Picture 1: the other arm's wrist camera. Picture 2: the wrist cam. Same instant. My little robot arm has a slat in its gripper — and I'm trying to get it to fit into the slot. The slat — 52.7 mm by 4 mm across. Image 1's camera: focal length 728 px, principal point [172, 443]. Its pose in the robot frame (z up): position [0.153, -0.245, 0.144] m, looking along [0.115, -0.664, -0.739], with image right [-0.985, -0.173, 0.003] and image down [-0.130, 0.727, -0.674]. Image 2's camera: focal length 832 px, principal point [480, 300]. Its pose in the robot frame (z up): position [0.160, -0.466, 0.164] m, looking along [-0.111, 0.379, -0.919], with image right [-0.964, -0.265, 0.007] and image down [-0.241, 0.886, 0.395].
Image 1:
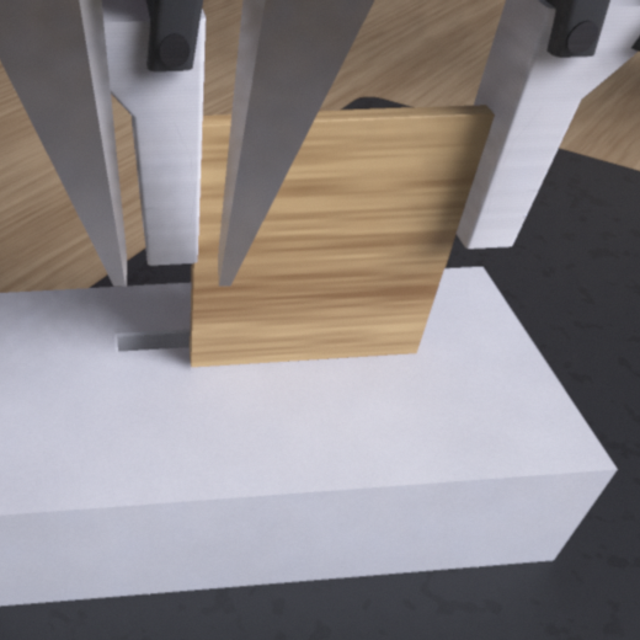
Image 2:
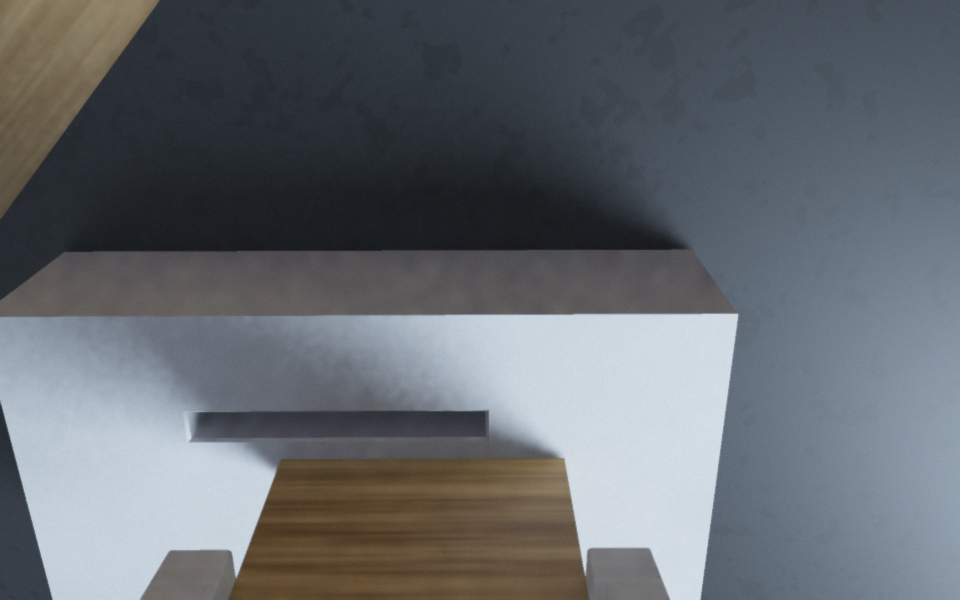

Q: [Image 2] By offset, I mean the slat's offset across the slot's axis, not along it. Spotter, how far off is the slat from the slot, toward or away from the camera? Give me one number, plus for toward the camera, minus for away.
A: -5.5 mm

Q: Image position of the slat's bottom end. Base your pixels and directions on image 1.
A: [303, 355]

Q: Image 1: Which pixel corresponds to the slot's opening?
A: [231, 335]

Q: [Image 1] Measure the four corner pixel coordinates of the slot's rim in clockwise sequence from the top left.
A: [117, 334], [340, 321], [346, 336], [118, 350]

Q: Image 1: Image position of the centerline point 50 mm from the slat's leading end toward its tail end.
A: [340, 144]

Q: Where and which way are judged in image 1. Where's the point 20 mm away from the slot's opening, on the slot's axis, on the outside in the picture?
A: [237, 263]

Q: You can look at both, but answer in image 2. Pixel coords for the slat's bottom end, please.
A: [423, 466]

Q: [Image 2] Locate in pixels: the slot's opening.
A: [337, 426]

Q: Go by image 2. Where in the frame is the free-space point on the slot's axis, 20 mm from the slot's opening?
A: [318, 492]

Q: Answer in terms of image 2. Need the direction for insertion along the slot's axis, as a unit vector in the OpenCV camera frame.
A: [-0.01, -0.39, 0.92]

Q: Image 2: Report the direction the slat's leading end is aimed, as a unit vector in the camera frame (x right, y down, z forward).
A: [-0.01, -0.39, 0.92]

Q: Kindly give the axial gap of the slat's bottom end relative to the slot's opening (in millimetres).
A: 0.1 mm

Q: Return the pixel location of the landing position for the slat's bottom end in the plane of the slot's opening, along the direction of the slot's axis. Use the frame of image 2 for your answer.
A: [423, 466]

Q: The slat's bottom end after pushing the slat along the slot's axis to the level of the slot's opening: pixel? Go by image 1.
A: [303, 355]
